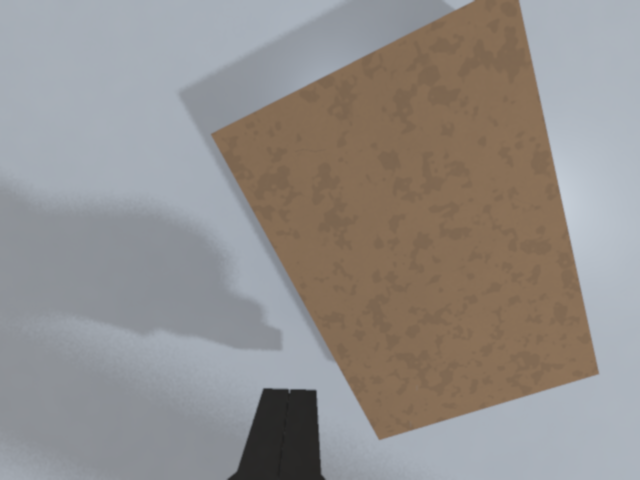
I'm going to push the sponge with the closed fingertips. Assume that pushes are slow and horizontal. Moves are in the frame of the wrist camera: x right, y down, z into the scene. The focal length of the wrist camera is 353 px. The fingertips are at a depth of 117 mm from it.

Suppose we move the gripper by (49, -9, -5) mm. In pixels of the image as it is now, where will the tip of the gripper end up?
(443, 378)

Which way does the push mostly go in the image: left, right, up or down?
right

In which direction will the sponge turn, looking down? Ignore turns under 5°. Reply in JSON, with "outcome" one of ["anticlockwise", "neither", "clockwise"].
{"outcome": "anticlockwise"}
